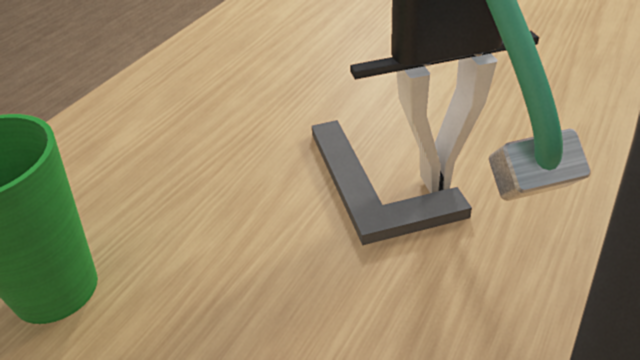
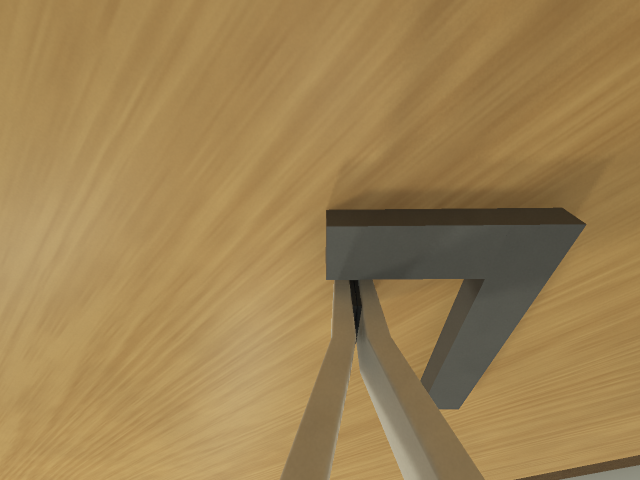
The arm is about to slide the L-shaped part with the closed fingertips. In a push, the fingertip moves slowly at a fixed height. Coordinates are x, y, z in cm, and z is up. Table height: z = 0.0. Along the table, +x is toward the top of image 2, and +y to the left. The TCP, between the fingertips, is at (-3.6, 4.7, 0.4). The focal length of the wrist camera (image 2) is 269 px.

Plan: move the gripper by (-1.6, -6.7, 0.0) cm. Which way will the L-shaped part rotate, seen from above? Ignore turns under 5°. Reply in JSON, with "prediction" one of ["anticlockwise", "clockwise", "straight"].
{"prediction": "straight"}

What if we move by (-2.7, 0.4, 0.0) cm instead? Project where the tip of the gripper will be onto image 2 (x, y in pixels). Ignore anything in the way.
(337, 334)

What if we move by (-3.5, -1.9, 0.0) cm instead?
(384, 344)

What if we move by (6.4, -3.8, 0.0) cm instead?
(504, 137)

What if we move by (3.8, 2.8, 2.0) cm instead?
(263, 258)

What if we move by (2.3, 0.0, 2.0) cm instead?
(362, 295)
